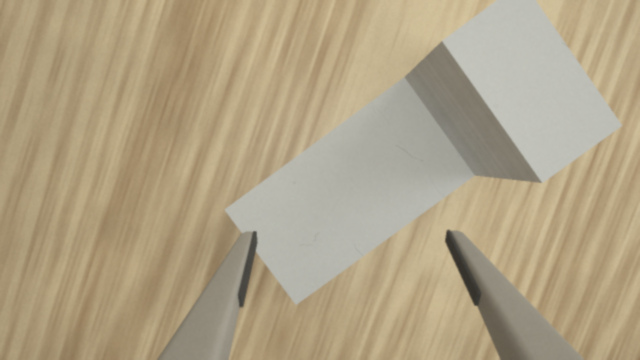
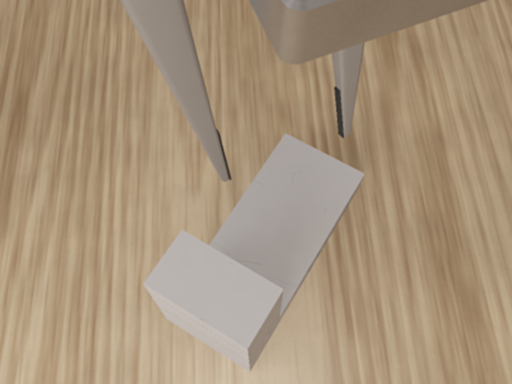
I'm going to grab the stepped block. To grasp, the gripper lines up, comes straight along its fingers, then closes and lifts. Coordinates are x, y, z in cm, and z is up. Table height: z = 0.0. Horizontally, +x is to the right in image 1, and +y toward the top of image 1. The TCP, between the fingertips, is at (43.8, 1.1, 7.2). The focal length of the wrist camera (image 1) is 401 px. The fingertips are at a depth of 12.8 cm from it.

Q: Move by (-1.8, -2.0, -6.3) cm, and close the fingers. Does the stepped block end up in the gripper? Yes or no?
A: No

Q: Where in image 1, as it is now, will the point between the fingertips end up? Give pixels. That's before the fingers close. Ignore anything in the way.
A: (302, 252)
